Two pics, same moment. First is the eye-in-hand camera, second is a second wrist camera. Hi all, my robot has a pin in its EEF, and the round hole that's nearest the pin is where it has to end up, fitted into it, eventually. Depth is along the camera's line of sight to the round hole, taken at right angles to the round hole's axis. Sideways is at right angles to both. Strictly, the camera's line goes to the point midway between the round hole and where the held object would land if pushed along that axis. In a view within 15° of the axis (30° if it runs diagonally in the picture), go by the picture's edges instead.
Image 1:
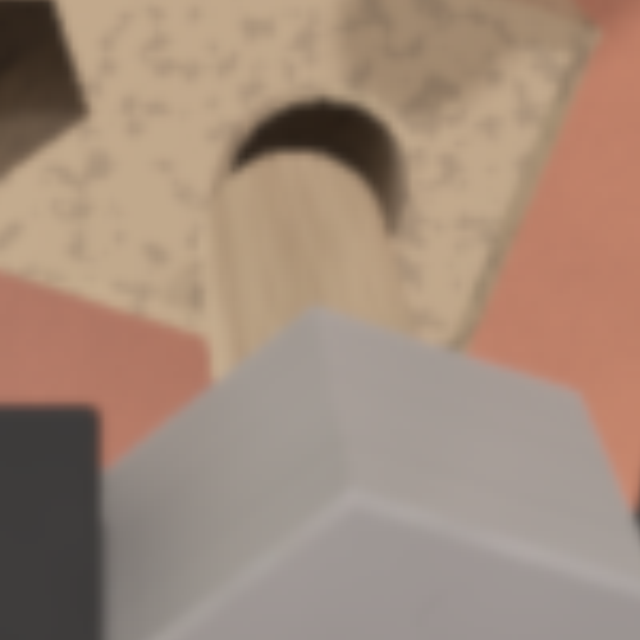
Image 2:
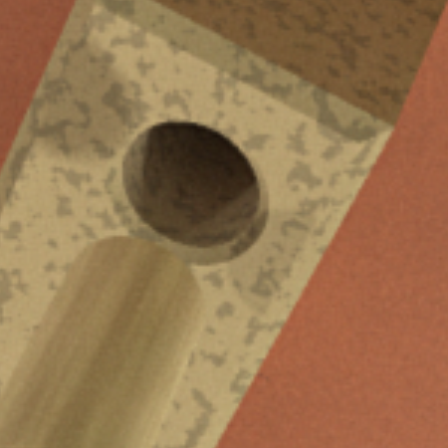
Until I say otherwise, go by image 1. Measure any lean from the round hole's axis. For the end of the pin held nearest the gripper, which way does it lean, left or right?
left
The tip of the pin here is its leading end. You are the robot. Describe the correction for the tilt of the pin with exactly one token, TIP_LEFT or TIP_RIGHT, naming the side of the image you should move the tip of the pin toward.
TIP_LEFT
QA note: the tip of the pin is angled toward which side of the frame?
Right
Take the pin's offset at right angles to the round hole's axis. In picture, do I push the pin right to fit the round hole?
Yes
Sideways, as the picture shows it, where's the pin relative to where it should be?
Too far left
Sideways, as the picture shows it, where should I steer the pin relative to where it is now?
Further right
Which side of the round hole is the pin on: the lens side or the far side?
the lens side
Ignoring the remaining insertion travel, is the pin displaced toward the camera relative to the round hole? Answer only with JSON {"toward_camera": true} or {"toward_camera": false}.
{"toward_camera": true}
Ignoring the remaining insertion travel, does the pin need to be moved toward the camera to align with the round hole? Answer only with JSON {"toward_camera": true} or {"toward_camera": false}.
{"toward_camera": false}
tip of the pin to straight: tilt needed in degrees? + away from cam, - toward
+1.8°
